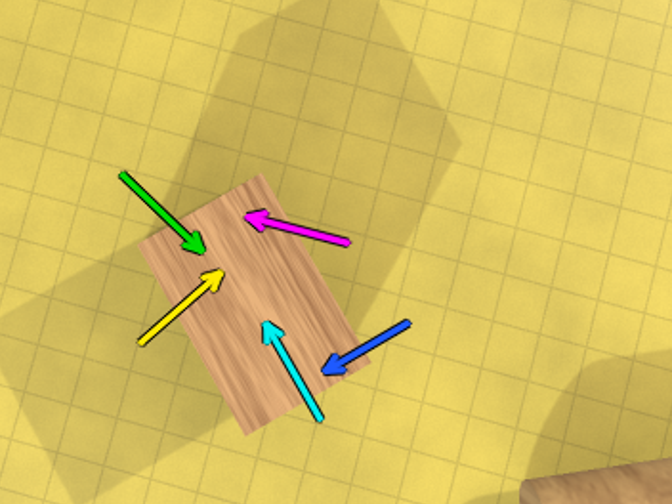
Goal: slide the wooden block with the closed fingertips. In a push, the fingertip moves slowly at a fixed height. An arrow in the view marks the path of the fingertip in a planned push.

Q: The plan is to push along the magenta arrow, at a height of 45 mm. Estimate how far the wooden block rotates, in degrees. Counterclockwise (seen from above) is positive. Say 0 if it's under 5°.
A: 25
